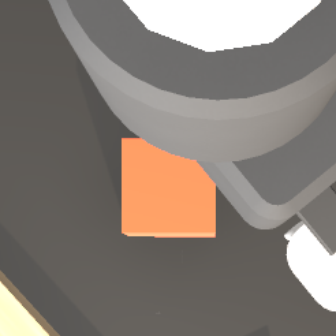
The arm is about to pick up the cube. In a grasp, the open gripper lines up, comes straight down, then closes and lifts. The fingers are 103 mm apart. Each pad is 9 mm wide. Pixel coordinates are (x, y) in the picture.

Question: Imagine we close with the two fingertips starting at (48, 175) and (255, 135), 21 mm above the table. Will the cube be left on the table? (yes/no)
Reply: no
